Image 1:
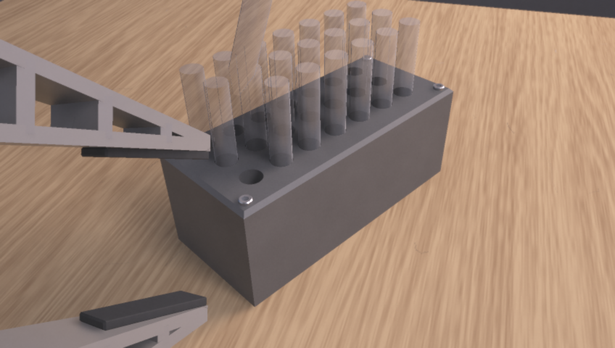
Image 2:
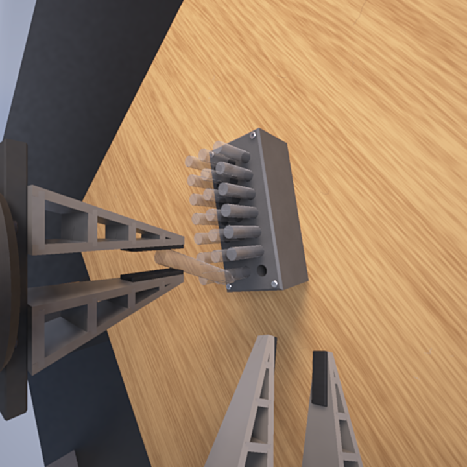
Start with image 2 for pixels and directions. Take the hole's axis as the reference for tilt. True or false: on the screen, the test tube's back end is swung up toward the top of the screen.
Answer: True
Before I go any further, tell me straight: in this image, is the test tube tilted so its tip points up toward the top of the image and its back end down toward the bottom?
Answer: No
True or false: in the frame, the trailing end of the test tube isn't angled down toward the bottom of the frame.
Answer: True
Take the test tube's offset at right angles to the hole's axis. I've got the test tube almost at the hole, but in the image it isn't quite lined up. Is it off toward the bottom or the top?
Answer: bottom
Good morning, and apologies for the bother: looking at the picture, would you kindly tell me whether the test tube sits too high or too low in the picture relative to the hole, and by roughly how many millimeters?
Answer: Too low, by 2.6 mm
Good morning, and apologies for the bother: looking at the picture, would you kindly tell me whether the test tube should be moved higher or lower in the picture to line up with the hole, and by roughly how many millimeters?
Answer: Higher, by 2.6 mm
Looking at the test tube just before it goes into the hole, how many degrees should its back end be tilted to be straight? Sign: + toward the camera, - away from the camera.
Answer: -6°
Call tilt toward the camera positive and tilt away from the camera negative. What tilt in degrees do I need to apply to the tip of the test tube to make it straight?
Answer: +6°
